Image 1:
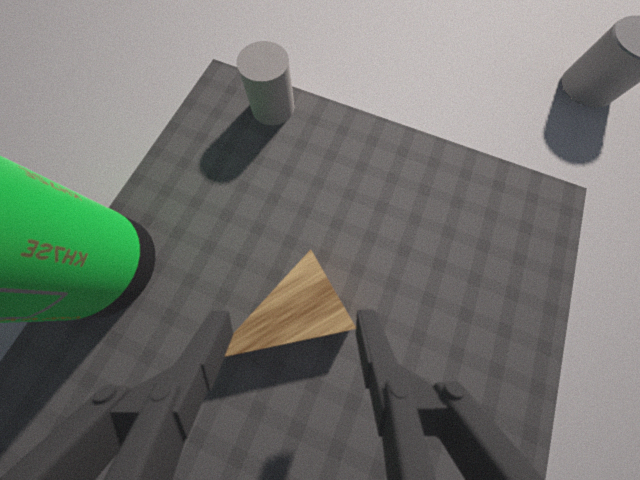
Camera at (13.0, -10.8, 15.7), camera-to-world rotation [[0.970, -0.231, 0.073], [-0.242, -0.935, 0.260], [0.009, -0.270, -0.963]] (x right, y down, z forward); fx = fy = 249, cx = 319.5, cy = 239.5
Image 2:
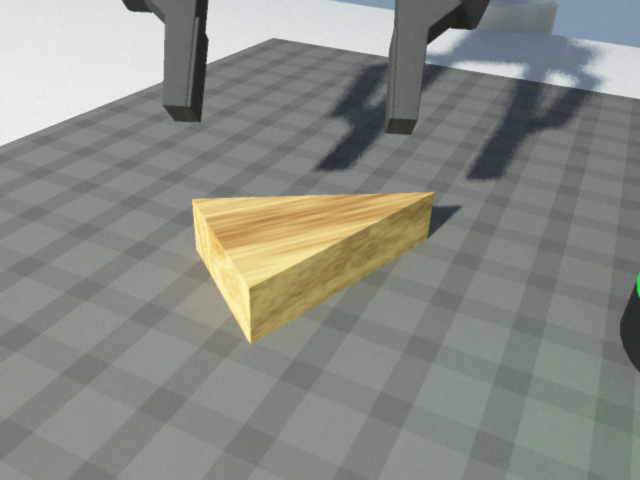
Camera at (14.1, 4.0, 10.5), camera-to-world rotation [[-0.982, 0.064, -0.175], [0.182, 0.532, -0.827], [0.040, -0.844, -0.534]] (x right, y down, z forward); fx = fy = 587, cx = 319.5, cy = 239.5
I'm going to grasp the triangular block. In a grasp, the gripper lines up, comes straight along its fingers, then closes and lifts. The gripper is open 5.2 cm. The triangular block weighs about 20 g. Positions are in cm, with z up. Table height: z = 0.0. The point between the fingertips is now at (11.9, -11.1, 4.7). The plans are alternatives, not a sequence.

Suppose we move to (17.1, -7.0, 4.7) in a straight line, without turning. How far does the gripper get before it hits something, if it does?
All the way

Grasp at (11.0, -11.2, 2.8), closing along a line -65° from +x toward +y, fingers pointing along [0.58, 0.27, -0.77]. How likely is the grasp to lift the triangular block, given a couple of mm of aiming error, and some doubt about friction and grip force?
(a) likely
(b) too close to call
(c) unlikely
c

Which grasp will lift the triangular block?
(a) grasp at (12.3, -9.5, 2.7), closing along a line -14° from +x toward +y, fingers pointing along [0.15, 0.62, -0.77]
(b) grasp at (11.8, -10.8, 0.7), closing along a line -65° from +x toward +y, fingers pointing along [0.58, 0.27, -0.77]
(b)
